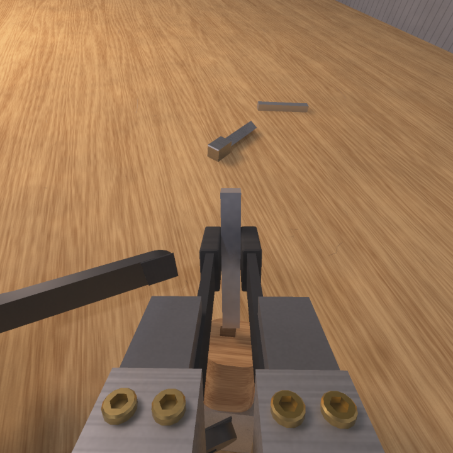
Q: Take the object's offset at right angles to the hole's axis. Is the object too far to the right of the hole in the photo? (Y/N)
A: Y
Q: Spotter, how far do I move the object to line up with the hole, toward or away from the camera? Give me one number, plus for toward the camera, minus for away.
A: -5 mm
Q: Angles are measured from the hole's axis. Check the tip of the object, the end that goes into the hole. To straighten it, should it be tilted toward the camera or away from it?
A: Toward the camera
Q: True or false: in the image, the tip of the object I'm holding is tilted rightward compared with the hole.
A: True
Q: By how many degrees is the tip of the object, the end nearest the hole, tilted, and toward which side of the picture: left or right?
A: 7° to the right
